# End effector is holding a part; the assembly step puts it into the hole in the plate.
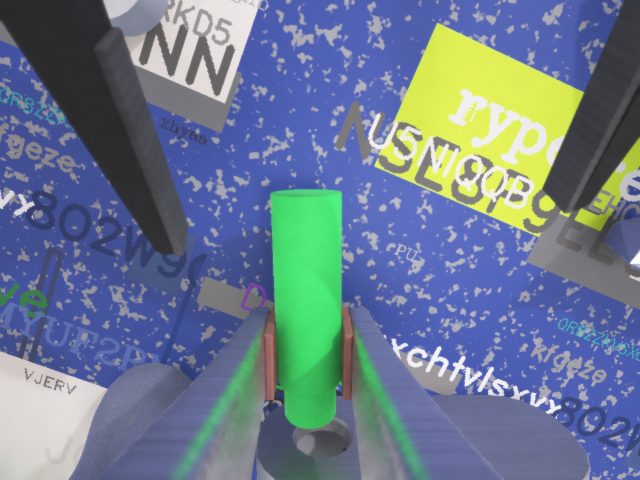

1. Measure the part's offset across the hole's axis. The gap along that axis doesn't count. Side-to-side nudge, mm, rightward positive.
3 mm
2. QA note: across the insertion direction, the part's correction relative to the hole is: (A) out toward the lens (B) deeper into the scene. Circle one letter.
B
